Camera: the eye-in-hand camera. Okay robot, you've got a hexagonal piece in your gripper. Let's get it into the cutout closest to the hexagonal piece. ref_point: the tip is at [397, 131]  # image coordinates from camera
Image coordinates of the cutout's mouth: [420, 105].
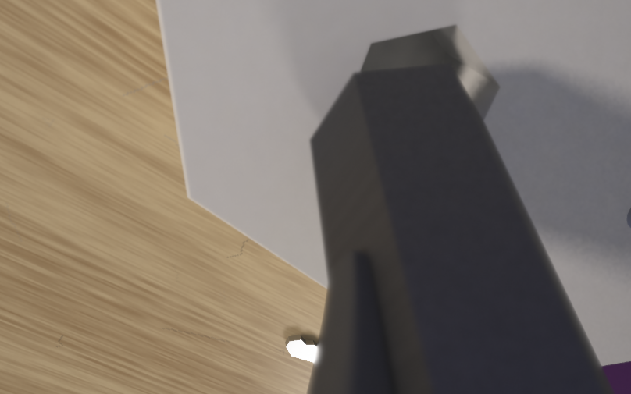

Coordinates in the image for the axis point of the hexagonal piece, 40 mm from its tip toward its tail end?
[462, 345]
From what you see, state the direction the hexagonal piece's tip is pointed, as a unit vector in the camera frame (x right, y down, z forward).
[-0.09, -0.70, 0.71]
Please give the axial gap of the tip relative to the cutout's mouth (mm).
7.9 mm
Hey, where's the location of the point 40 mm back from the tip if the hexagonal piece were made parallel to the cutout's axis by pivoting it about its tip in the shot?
[507, 263]
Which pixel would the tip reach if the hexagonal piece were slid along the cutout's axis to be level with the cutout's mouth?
[384, 115]
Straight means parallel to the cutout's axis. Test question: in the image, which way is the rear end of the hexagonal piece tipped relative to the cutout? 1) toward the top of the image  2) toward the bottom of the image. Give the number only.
2
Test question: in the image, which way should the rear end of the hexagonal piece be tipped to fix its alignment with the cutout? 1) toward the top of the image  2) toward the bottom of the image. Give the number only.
1
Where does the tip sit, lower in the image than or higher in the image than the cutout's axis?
lower
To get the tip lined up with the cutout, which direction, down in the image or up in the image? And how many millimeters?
up, 1.7 mm
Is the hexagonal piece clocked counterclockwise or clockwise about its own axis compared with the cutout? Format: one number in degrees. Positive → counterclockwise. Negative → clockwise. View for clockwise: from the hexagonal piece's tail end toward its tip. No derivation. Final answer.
-5
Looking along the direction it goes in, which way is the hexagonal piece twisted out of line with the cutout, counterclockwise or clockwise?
It's twisted 5° clockwise out of line.
